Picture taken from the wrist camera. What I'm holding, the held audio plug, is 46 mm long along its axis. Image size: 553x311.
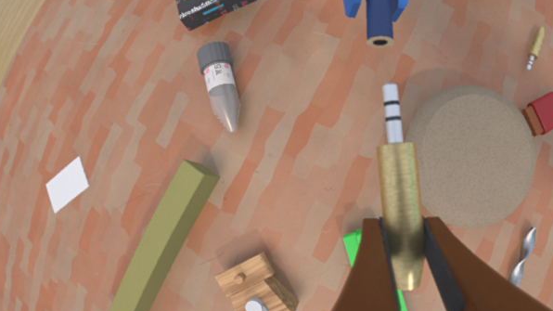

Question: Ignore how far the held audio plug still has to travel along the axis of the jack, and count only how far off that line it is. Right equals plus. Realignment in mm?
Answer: -1.7 mm
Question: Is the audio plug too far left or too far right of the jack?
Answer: right
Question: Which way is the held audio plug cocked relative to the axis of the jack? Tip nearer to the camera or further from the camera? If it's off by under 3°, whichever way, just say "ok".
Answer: ok
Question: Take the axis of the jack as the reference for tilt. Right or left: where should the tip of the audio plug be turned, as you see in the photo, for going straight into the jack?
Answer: right
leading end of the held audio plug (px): (389, 84)
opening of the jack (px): (380, 42)
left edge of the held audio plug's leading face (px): (384, 84)
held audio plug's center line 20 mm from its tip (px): (398, 172)
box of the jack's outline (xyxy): [372, 39, 388, 45]
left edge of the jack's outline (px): (372, 42)
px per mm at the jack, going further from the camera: 1.7
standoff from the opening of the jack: 10.9 mm
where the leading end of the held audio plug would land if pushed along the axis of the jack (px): (387, 40)
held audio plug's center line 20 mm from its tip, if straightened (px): (392, 172)
